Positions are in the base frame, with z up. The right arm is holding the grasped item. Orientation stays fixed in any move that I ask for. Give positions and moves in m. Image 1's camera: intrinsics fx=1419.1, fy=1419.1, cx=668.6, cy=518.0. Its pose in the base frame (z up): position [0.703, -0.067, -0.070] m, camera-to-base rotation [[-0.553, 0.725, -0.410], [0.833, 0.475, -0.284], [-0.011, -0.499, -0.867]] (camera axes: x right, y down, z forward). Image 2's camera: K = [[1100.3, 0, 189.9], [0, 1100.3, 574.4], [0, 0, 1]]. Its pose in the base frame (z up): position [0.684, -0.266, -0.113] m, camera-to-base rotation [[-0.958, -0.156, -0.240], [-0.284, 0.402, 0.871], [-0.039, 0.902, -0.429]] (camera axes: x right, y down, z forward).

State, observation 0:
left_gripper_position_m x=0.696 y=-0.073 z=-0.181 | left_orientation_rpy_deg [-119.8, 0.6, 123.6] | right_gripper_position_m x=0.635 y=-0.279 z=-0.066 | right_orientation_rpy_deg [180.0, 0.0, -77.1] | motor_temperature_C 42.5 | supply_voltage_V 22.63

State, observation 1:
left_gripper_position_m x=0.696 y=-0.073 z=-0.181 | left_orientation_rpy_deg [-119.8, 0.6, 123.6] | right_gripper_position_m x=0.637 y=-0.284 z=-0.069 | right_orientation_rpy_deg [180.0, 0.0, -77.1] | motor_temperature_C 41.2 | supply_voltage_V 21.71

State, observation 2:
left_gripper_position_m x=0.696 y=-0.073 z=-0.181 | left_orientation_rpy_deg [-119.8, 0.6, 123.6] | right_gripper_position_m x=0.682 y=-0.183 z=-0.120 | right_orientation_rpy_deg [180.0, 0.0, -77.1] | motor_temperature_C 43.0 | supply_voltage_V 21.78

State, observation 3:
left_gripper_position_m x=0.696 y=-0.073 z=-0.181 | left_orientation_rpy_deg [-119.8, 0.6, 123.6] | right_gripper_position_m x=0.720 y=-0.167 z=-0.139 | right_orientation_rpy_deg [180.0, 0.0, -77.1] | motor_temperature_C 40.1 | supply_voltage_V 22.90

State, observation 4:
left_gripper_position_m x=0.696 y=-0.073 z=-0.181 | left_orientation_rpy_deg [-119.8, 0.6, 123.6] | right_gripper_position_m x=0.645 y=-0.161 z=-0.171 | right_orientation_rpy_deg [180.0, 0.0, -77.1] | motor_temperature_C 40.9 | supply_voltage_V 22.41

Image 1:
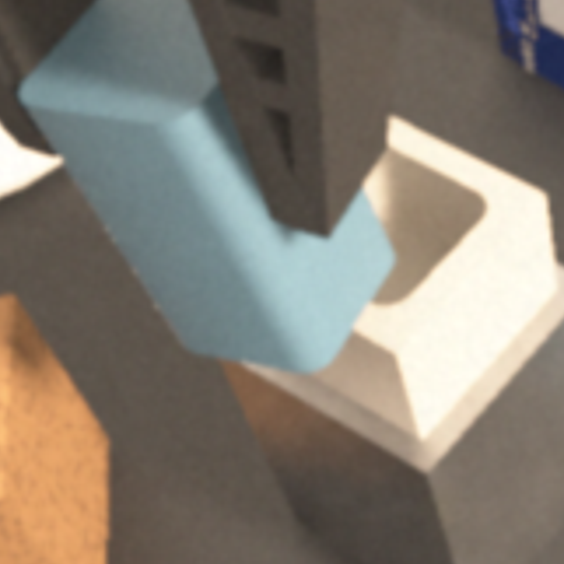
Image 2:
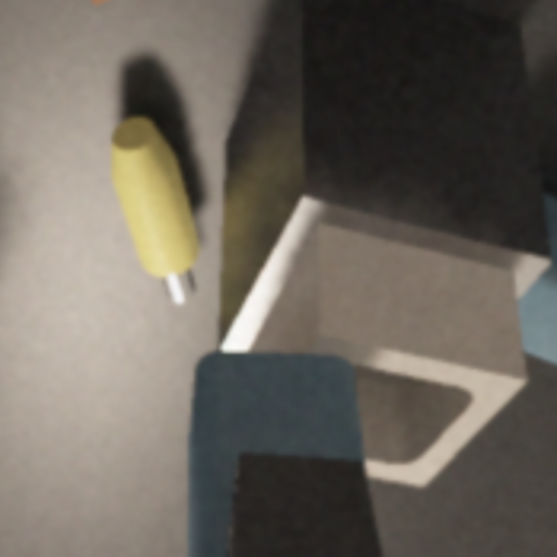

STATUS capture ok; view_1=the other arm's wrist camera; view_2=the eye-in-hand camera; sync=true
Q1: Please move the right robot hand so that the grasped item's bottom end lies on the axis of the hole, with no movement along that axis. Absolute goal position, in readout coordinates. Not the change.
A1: x=0.630 y=-0.161 z=-0.171

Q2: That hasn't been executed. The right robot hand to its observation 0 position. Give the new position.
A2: x=0.635 y=-0.279 z=-0.066
